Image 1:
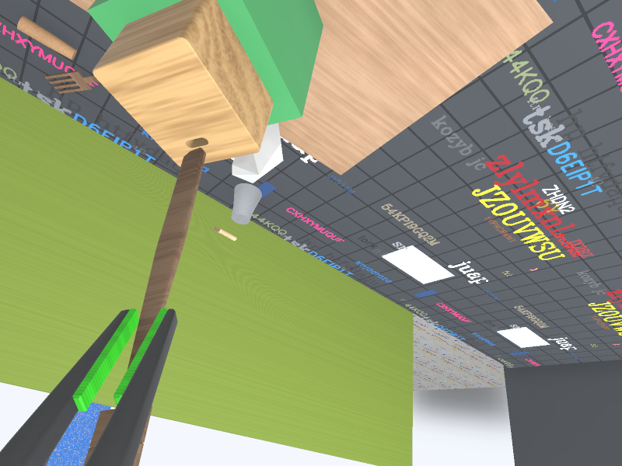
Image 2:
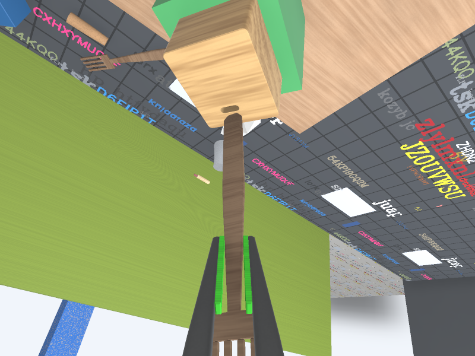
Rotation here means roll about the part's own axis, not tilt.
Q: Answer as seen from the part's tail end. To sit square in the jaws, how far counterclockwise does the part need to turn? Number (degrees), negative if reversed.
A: -21

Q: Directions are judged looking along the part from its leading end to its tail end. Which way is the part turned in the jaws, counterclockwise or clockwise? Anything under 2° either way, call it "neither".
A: Clockwise
